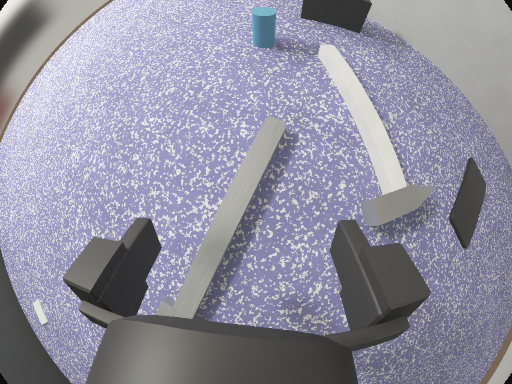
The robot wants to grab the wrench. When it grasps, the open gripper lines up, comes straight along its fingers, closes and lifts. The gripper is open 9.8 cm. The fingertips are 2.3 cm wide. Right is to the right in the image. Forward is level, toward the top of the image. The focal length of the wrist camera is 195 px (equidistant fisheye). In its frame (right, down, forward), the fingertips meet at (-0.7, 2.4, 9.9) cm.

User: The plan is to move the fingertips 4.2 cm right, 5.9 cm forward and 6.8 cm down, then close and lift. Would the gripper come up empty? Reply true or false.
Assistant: true

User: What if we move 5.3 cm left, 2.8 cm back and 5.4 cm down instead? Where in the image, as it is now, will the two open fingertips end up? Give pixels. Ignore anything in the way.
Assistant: (138, 259) and (243, 269)

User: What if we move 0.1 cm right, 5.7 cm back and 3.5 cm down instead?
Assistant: (184, 305) and (314, 309)

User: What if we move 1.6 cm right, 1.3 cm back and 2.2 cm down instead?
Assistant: (195, 254) and (344, 253)

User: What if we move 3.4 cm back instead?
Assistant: (158, 289) and (331, 295)
